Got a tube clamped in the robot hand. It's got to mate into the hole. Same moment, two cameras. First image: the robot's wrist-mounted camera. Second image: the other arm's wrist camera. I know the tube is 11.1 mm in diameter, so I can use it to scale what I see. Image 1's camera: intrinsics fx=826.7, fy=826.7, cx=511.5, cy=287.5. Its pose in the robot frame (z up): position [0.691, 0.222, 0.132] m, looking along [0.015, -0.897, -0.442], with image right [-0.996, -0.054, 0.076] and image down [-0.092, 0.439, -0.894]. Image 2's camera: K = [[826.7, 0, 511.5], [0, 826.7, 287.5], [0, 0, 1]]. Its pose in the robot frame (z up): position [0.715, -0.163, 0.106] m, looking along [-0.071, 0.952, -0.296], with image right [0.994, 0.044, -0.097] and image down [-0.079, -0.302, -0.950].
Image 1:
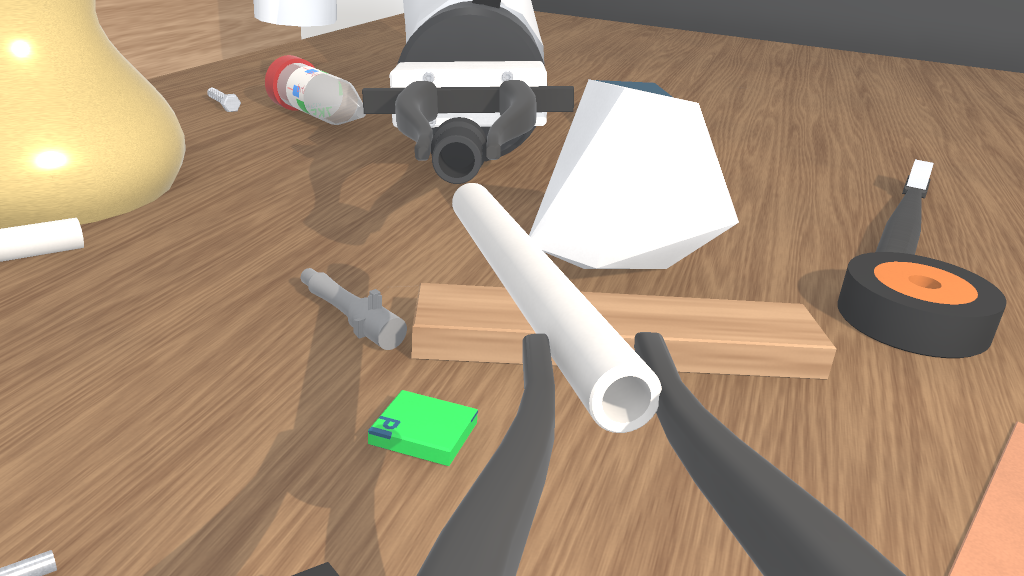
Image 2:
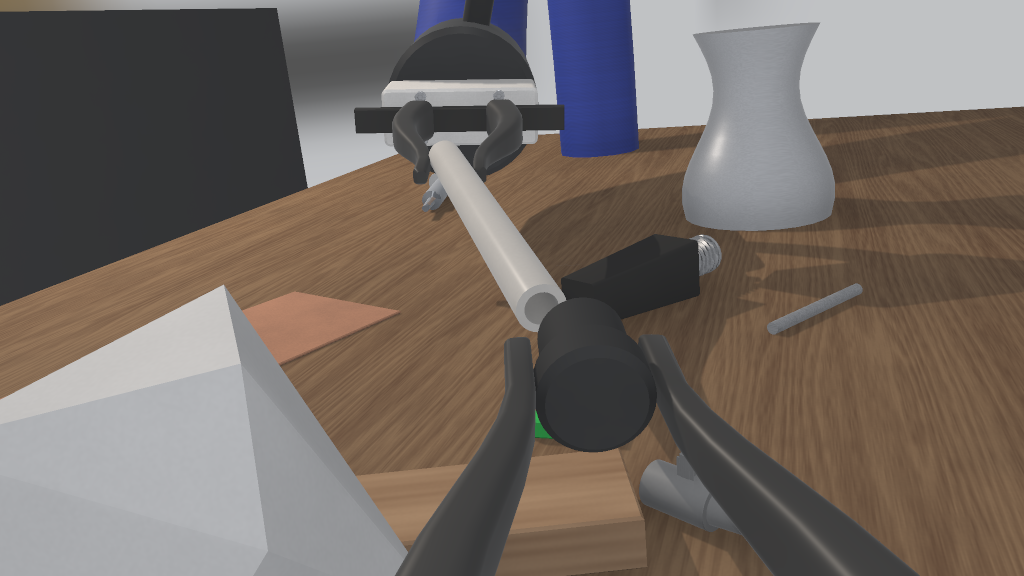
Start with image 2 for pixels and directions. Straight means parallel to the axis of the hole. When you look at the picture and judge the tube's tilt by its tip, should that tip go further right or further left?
The tip should go further left.
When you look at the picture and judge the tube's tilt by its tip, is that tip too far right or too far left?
The tip is too far right.
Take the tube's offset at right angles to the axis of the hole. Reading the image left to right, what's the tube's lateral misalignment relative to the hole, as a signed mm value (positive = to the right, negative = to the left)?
-6 mm
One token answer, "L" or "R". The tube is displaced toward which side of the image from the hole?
L
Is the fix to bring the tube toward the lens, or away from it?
Toward the lens, 5 mm.
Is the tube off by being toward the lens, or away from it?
Away from the lens, 5 mm.
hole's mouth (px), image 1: (456, 160)
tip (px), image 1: (471, 202)
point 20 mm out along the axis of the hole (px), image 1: (453, 176)
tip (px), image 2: (541, 308)
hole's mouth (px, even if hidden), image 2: (580, 337)
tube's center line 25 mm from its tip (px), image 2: (513, 264)
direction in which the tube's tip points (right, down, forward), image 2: [0.23, 0.40, -0.89]
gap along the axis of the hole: 27 mm
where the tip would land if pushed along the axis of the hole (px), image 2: (550, 367)
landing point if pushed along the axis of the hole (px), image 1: (474, 178)
